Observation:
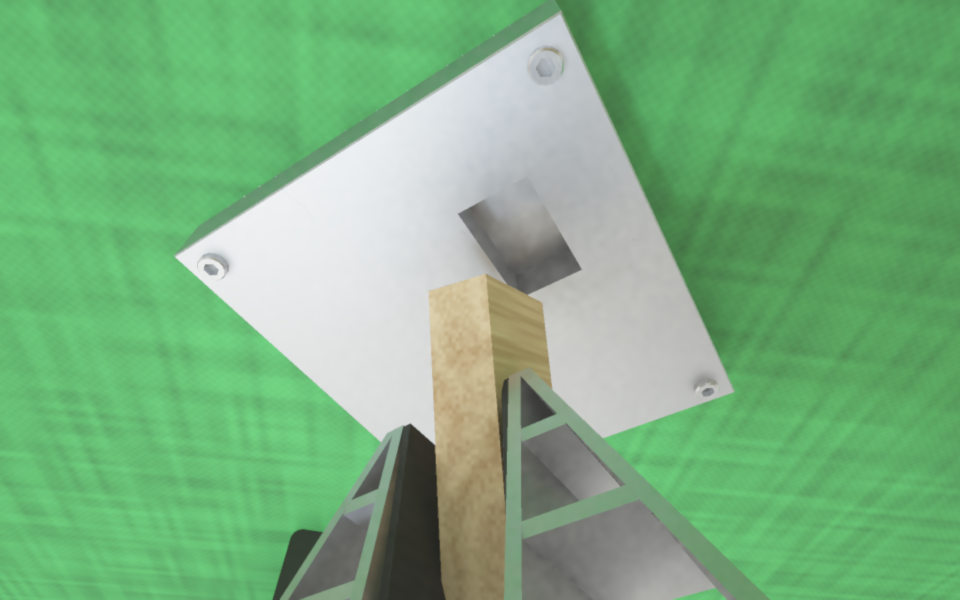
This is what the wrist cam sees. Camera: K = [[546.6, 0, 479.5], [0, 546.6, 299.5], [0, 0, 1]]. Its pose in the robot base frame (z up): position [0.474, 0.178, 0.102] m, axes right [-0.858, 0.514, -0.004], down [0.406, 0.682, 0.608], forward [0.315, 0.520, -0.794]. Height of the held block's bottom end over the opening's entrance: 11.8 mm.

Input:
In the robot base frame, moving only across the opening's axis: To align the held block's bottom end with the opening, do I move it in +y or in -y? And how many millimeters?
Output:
-y, 0.2 mm
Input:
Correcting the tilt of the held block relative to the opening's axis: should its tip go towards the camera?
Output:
no
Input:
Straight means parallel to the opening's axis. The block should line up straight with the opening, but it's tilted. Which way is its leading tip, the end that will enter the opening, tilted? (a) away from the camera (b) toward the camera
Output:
b
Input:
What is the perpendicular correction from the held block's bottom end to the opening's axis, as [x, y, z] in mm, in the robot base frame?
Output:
[-7.7, -0.2, 0.0]
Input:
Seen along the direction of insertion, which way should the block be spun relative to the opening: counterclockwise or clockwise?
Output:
It should be spun clockwise.
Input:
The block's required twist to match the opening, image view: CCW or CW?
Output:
CW
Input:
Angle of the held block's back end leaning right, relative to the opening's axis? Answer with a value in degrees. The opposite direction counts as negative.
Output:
+1.9
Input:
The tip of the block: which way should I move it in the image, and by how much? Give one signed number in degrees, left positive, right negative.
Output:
-1.9°
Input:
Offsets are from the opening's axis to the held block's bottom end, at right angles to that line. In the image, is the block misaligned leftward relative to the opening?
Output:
Yes
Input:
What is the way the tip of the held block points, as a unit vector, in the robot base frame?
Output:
[-0.22, -0.52, -0.83]
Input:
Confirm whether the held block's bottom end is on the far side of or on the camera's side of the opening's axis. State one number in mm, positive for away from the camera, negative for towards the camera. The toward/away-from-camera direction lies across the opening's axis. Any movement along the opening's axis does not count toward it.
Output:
+3.6
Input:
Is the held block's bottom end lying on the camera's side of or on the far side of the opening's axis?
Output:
far side
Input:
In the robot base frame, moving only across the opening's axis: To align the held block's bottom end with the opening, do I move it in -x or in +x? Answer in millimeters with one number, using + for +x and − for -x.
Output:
-7.7
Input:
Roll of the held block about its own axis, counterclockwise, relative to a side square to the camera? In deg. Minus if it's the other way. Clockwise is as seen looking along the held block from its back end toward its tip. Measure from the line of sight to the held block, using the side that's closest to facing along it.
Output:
+30.2
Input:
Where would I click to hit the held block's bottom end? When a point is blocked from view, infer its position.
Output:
(488, 296)
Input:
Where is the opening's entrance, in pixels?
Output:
(522, 242)
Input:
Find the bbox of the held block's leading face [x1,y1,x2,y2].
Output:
[428, 273, 542, 315]
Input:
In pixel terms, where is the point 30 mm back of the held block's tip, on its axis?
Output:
(503, 472)
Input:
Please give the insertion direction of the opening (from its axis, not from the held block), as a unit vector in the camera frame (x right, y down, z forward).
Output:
[0.00, -0.61, 0.79]
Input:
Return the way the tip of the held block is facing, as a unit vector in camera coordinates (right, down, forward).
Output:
[-0.07, -0.95, 0.32]
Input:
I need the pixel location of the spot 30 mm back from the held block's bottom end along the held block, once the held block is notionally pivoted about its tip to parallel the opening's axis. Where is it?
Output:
(490, 430)
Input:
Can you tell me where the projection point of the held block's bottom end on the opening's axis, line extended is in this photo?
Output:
(525, 278)
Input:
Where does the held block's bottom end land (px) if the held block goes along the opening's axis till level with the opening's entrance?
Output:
(487, 260)
